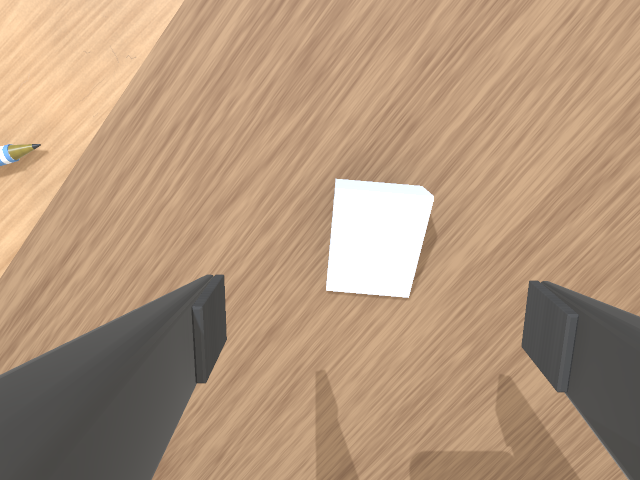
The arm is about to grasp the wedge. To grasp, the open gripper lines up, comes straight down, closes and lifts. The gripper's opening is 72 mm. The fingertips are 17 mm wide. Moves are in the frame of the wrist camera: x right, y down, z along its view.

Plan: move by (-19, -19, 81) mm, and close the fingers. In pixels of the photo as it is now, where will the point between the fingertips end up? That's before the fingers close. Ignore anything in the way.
(305, 234)

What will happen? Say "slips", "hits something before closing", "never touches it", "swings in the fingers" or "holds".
hits something before closing

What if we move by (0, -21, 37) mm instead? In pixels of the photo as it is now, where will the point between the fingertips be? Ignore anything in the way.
(361, 226)

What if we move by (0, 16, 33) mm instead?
(362, 347)

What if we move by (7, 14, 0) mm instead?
(402, 367)

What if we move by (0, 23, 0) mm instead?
(374, 403)

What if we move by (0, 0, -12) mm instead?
(379, 318)

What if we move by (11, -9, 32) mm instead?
(399, 267)
